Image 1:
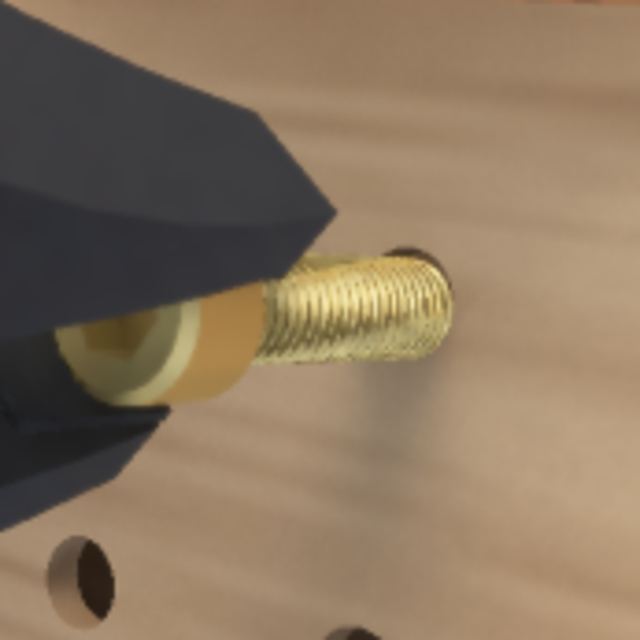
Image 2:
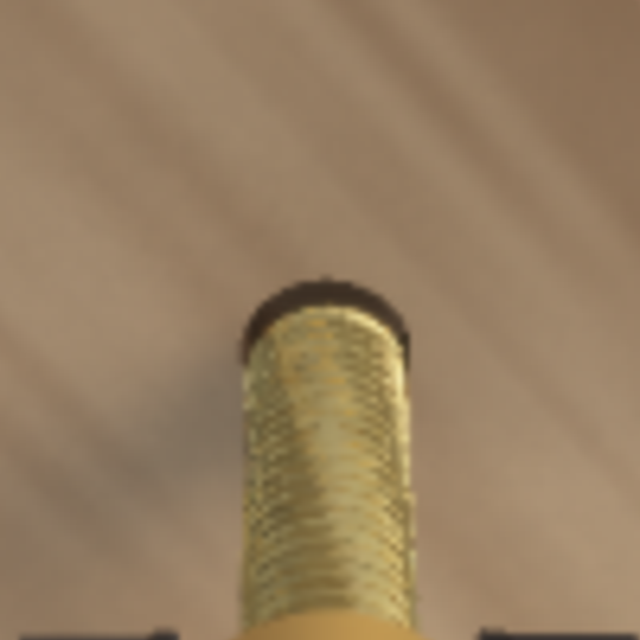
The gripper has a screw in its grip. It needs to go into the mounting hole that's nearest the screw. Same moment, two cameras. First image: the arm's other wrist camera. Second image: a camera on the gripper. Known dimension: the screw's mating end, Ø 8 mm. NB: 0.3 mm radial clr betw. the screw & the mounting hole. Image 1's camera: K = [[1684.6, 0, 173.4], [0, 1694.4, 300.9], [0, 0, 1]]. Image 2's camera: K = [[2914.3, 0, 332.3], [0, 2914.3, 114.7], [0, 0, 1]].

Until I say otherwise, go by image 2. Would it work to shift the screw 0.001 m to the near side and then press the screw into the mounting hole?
Yes. It's already straight, so go ahead.
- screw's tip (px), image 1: (411, 308)
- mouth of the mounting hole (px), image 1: (405, 301)
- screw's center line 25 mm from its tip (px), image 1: (213, 307)
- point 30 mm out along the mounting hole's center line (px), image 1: (159, 298)
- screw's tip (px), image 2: (326, 368)
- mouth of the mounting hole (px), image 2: (325, 352)
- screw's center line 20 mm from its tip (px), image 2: (328, 617)
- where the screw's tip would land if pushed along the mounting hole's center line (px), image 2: (326, 366)
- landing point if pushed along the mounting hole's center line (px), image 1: (412, 308)
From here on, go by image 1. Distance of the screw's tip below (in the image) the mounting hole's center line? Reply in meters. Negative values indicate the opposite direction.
+0.001
